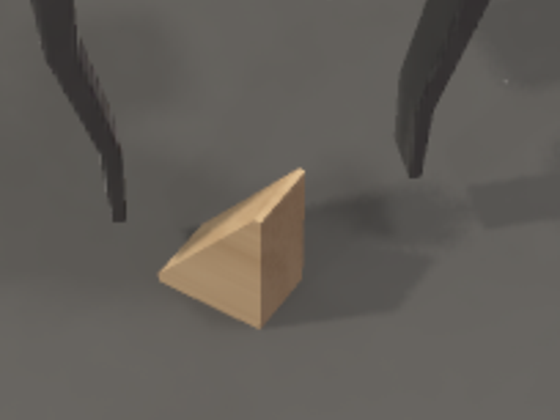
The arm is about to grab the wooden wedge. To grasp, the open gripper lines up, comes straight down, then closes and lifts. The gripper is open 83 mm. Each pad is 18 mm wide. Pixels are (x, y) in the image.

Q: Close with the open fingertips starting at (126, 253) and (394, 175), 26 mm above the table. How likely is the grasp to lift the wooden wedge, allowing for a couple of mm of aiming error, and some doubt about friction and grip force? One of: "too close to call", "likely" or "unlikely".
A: likely
